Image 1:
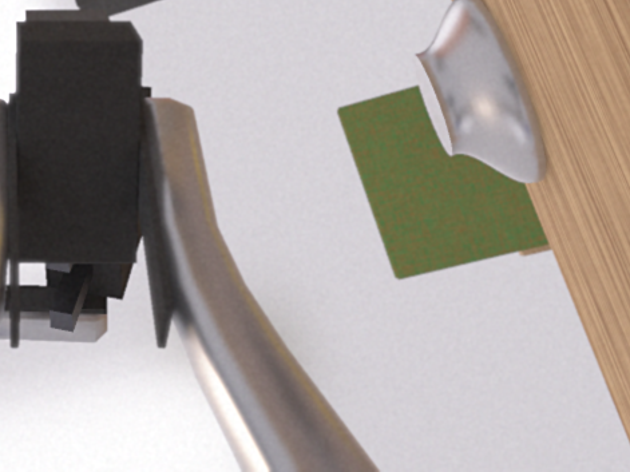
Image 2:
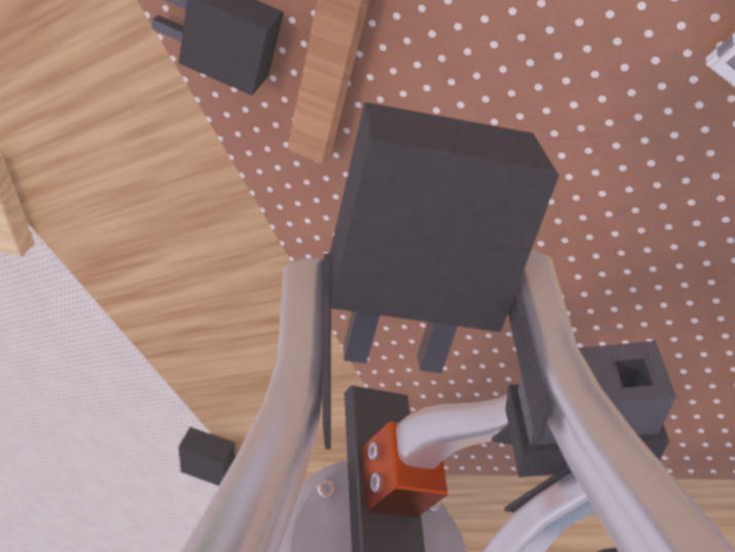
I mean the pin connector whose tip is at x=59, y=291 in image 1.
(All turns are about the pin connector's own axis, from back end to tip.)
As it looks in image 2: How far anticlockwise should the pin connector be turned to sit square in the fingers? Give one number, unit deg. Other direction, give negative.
-2
